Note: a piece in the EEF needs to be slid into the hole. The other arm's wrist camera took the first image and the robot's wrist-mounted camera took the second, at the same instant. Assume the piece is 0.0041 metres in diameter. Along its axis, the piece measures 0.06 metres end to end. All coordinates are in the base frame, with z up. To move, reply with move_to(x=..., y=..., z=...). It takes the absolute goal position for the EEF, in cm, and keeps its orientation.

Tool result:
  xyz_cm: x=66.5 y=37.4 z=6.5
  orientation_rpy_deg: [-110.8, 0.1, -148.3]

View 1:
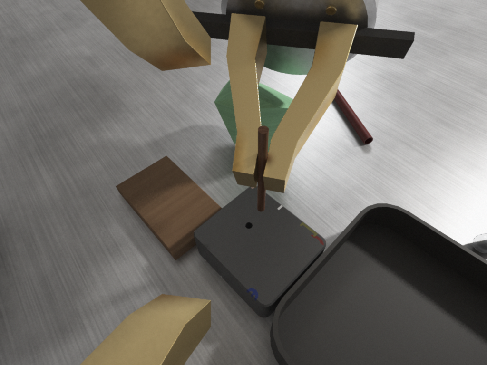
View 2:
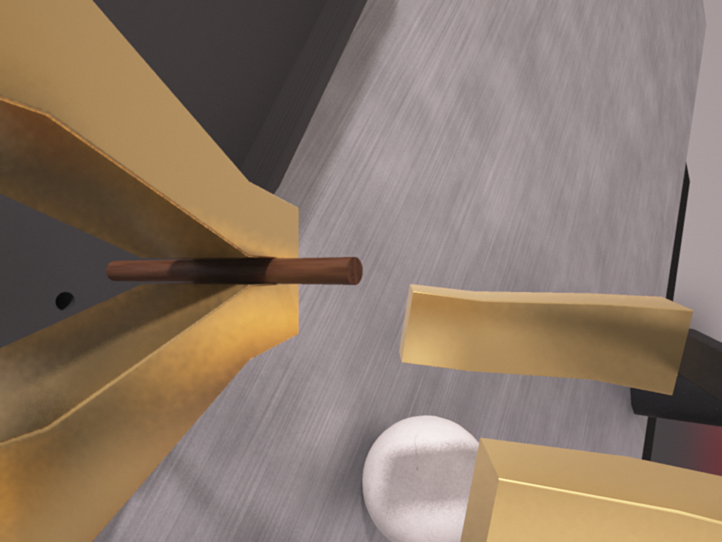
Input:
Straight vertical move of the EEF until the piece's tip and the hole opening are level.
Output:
move_to(x=66.5, y=37.4, z=4.3)

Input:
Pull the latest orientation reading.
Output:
[-110.8, 0.1, -148.3]
